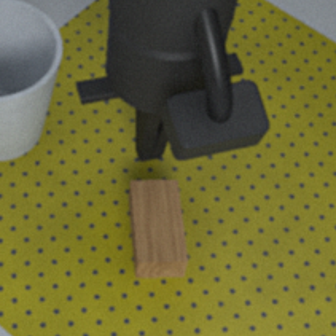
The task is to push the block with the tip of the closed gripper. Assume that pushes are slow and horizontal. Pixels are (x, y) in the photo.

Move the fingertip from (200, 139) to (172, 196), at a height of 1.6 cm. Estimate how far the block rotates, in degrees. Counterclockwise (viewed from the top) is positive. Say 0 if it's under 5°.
0
